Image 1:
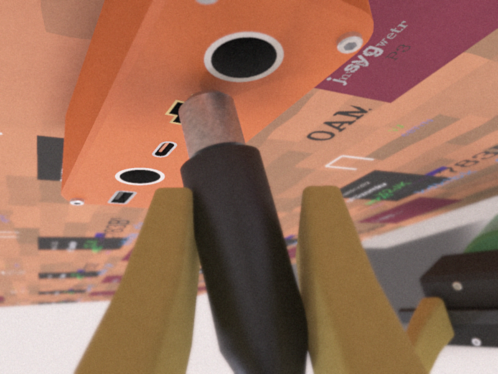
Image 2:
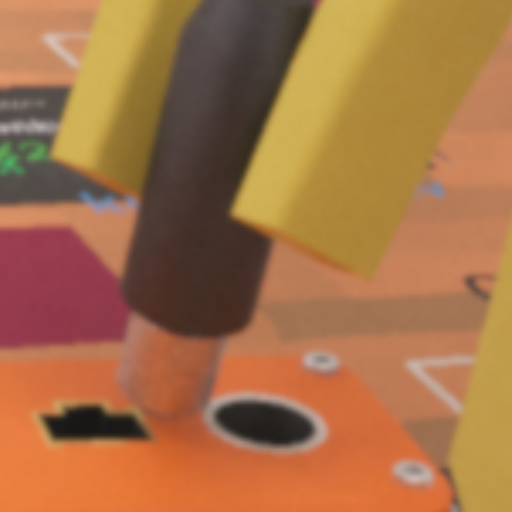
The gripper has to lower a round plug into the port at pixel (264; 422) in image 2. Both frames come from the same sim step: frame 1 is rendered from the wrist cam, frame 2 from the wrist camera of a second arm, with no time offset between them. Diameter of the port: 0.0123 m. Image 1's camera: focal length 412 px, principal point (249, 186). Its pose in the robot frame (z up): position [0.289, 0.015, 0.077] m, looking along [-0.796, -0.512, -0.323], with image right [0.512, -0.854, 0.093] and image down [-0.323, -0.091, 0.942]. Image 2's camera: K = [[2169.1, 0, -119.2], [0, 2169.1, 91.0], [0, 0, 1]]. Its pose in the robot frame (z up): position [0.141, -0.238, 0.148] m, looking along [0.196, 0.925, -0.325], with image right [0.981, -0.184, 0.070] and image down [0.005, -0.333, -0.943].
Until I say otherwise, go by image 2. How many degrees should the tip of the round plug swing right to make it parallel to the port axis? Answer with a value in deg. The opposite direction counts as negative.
6
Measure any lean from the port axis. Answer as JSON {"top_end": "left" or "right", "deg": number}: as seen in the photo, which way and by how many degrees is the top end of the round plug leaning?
{"top_end": "right", "deg": 6}
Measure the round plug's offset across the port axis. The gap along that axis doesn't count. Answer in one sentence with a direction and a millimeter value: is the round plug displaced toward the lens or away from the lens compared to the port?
It is displaced 2.6 mm toward the lens.
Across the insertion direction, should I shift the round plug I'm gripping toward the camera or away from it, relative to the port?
I should shift it away from the camera.
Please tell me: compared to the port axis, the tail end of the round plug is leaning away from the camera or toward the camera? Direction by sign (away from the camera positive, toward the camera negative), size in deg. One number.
-7
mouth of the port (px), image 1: (244, 59)
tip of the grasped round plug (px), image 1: (204, 100)
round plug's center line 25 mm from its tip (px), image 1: (234, 216)
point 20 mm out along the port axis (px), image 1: (254, 158)
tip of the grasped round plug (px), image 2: (161, 398)
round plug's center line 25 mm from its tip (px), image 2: (207, 218)
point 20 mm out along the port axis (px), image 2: (286, 268)
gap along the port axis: 2.4 mm
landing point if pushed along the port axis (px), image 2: (158, 416)
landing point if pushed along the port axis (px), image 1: (204, 90)
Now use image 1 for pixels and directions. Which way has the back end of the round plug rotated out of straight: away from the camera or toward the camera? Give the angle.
Away from the camera, 2°
